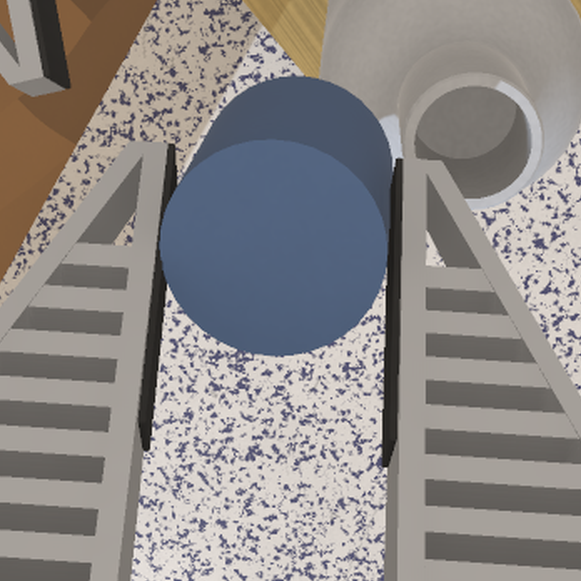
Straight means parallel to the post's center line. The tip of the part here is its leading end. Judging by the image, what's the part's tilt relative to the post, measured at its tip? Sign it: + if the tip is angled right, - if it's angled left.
2°

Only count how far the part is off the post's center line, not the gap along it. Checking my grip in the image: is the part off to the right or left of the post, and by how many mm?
Left, 17.8 mm

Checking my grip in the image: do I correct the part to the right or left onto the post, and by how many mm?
Right, 17.8 mm
